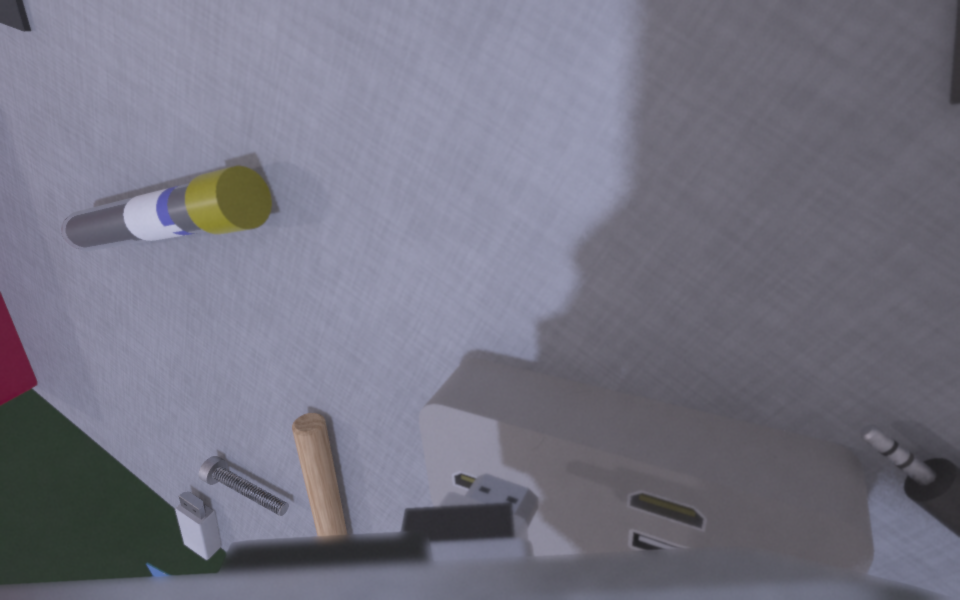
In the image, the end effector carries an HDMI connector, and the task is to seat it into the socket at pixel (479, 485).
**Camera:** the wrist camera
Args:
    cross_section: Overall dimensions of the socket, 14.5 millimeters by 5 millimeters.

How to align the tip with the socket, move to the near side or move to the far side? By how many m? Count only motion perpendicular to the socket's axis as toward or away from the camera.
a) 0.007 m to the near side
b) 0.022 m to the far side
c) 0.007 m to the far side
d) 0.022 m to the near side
b
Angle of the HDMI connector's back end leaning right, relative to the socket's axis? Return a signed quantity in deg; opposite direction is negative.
-1
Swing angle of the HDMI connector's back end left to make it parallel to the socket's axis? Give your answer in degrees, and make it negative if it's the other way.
-1
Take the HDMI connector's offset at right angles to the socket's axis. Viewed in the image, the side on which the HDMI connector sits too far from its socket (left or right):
Right
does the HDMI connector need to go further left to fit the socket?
yes
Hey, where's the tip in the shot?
(507, 487)
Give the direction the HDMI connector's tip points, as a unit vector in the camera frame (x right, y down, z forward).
[0.47, -0.45, 0.76]
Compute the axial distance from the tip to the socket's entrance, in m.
0.012 m
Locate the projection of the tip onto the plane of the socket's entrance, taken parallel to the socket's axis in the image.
(529, 450)
